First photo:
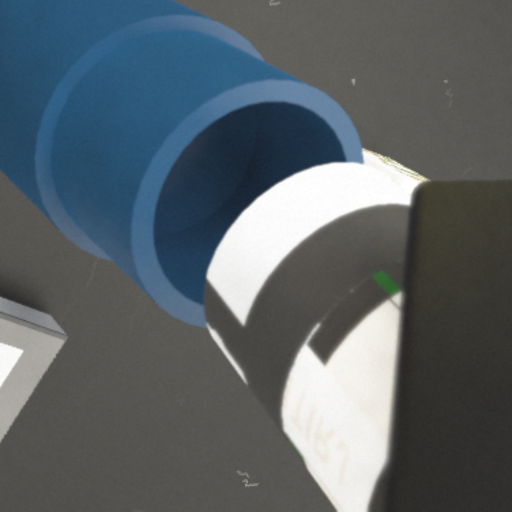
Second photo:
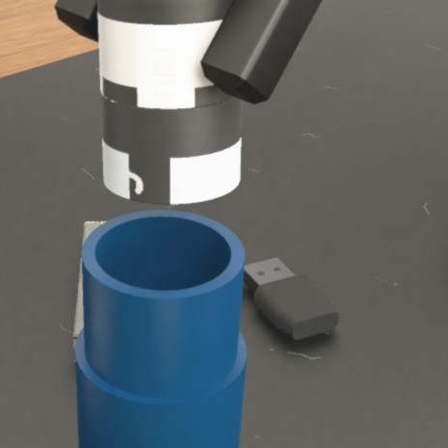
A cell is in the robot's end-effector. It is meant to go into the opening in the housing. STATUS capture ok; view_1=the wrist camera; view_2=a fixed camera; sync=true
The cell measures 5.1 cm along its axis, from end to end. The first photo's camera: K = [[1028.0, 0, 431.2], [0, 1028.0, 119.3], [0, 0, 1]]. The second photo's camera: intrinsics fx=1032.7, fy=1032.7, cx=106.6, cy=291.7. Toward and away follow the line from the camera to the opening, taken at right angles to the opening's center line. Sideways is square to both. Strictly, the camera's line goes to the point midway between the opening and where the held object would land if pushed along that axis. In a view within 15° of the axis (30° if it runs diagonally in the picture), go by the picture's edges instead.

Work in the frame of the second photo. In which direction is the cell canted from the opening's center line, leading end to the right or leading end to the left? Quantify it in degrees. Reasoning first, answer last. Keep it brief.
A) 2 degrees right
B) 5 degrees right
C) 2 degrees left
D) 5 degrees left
Leading end at [171, 180]
30 mm back along its center line: [171, 22]
If it were straight, that would be at [175, 29]
The difference has a component of 4.8 px to the left
At about 5.67 px/mm, that's 4.8 / 5.67 = 0.8 mm
Its rear end leans asin(0.8 / 30) = 2° that way, so its leading end points to the right
Answer: A
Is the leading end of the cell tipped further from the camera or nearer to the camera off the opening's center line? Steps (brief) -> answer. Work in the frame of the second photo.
If it were straight, the cell would be seen about 61° from end-on
It's seen about 69° from end-on
Its rear end leans 69 - 61 = 8° further from the camera, so its leading end points nearer to the camera
Answer: nearer
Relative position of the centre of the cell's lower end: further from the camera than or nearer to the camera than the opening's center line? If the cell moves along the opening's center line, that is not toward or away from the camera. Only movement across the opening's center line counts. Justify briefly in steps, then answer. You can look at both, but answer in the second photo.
The second photo: leading end at [171, 180], opening at [162, 251]
The first photo: leading end at [312, 265], opening at [257, 207]
Let g be the gap along the axis, d the offset away from the second photo's camera, and s the offset to the right in the second photo
s ≈ 1.3 mm
In the second photo it looks 13.7 mm out along the axis: 0.84 g + 0.54 d = 13.7
In the first photo it looks 1.7 mm across the axis (down is positive): 1.0 d + 0.07 s = 1.7
Solving: g = 15.3 mm, d = 1.6 mm
Answer: further
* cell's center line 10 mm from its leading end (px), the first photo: [358, 316]
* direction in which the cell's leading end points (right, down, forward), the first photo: [-0.57, -0.43, 0.70]
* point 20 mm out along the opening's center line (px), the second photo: [165, 162]
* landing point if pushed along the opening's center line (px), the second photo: [169, 247]
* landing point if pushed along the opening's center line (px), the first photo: [242, 214]
